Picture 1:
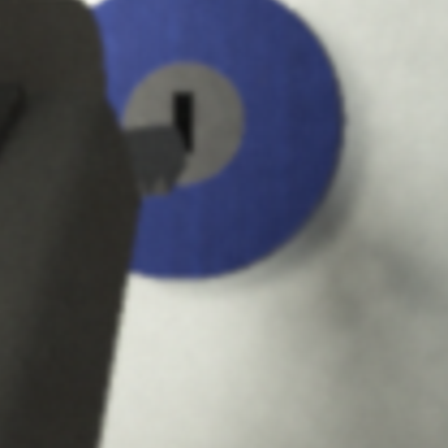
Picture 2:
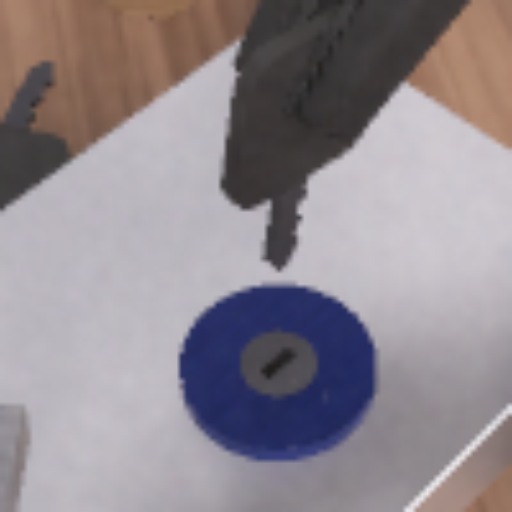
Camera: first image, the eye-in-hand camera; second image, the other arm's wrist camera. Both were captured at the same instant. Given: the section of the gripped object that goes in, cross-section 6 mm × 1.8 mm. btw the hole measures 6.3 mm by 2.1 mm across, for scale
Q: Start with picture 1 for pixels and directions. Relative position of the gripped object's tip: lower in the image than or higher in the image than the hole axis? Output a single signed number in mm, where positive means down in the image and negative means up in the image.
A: 3.2
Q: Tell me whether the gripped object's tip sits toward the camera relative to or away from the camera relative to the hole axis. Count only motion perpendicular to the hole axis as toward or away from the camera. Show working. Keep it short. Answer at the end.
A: Picture 1: leading end at (175, 157), hole at (183, 123)
Picture 2: leading end at (278, 265), hole at (278, 363)
Let g be the gap along the axis, d the offset away from picture 1's camera, and s the offset downward in picture 1
s ≈ 3.2 mm
In picture 1 it looks -0.3 mm out along the axis: 0.31 g + 0.95 d - 0.03 s = -0.3
In picture 2 it looks 14.5 mm out along the axis: 0.55 g - 0.74 d + 0.39 s = 14.5
Solving: g = 16.5 mm, d = -5.6 mm
Answer: toward
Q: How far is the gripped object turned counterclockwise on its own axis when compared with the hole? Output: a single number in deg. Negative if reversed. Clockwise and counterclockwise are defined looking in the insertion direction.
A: -2
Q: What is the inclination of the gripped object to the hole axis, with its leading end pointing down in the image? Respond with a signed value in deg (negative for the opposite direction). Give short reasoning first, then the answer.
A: Leading end at (175, 157)
10 mm back along its center line: (133, 167)
If it were straight, that would be at (136, 148)
The difference has a component of 19.0 px down in the image
At about 12.79 px/mm, that's 19.0 / 12.79 = 1.5 mm
Its tail end leans asin(1.5 / 10) = 9° that way, so its leading end points up in the image
Answer: -9
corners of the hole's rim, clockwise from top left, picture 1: (173, 92), (193, 90), (194, 154), (173, 155)
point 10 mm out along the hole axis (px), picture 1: (150, 113)
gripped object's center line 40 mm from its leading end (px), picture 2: (315, 57)
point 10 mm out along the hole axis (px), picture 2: (278, 326)
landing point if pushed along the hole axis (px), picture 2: (279, 329)
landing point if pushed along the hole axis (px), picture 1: (228, 168)
